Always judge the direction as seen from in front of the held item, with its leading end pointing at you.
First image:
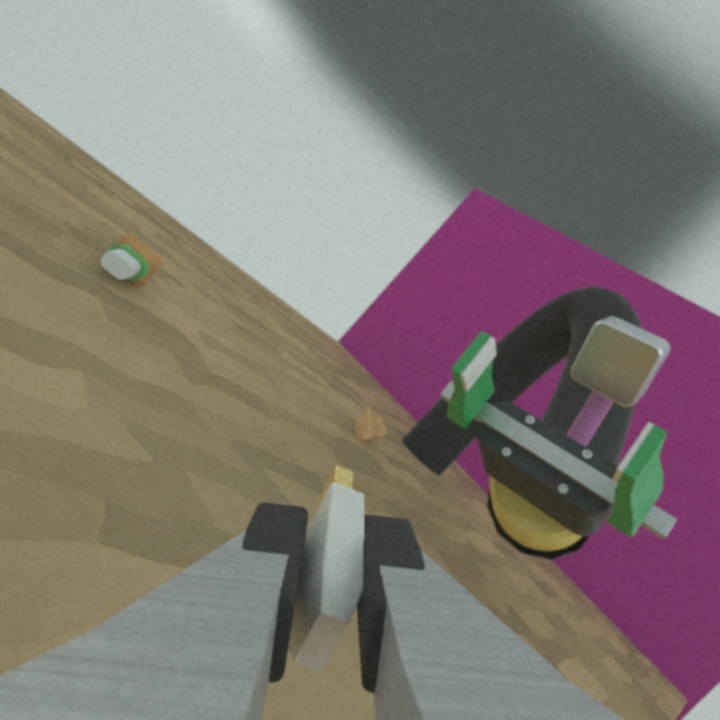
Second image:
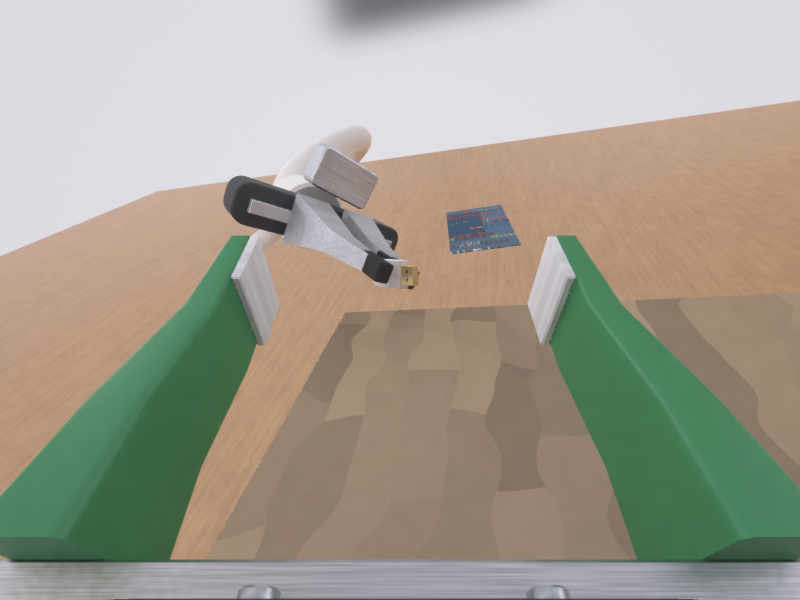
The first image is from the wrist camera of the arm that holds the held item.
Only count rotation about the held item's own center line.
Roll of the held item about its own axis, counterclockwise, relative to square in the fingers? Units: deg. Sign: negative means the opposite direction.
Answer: 17
